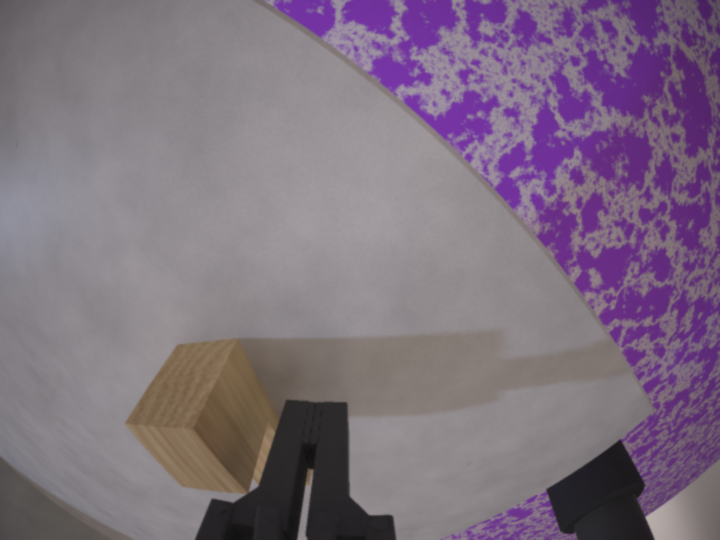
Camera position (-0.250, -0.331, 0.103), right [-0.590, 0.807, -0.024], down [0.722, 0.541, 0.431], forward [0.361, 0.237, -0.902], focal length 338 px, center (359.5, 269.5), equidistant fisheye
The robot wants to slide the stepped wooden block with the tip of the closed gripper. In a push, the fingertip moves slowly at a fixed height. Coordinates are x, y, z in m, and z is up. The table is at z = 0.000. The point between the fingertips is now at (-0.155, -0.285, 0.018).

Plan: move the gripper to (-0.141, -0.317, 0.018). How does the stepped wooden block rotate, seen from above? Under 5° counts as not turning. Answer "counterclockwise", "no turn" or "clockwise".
counterclockwise
